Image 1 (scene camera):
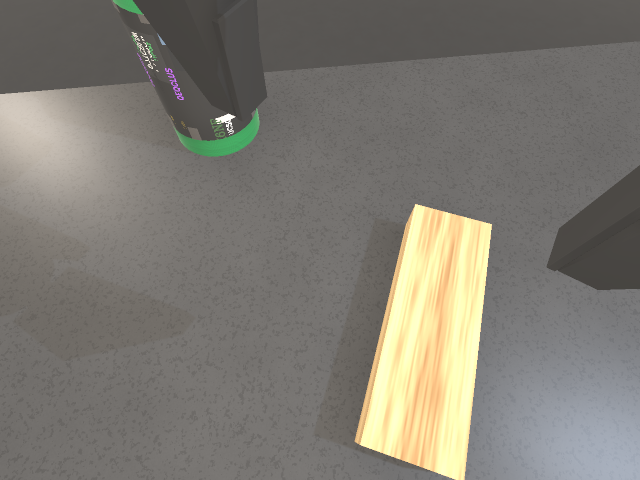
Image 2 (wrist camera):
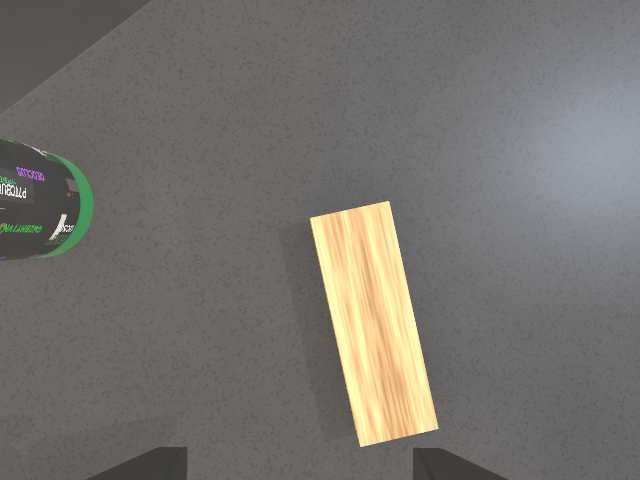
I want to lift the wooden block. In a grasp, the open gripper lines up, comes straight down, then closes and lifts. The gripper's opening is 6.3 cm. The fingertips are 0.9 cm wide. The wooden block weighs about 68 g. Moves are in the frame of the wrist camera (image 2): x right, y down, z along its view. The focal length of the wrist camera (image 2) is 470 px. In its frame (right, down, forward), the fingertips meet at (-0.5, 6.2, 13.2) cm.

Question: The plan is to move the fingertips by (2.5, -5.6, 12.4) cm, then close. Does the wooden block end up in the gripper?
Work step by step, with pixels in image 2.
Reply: Open fingertips: (298, 249) and (414, 251)
Their height above the table: 0.6 cm
Way in: clear.
The fingers overlap it by 1.7 cm from their tips.
Width at the pads: 4.3 cm
Once gripped, the pads press on it about 10° from head-on.
Weight: about 68 g
Center of mass: (371, 320), 3.8 cm horizontally from the middle of where it's gripped
The pads can hold that.
Answer: Yes

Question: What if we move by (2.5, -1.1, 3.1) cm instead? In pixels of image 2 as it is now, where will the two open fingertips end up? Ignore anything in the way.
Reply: (284, 389) and (466, 390)

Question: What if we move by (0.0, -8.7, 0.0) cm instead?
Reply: (188, 147) and (413, 153)

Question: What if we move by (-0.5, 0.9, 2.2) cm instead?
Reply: (191, 457) and (384, 457)

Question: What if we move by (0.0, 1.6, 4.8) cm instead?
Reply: (223, 443) and (387, 444)

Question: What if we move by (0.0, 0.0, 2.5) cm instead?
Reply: (209, 426) and (397, 427)

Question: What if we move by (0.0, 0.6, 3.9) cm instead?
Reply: (218, 427) and (391, 428)
